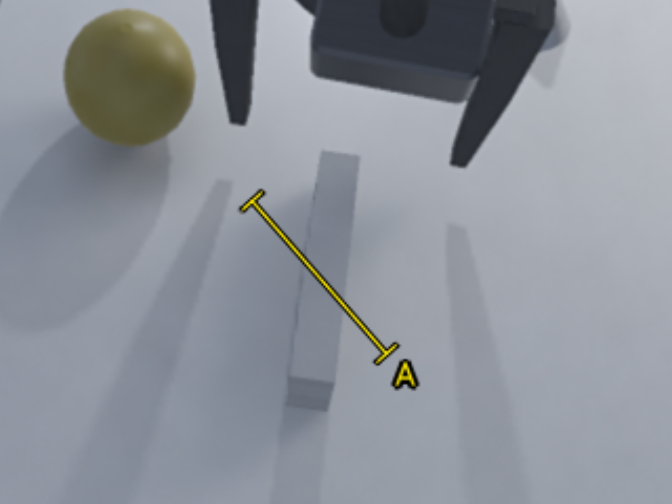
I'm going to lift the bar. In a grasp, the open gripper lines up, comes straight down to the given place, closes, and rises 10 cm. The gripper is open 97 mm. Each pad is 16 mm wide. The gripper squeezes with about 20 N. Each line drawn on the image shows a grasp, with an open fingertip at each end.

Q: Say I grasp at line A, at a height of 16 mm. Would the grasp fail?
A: No
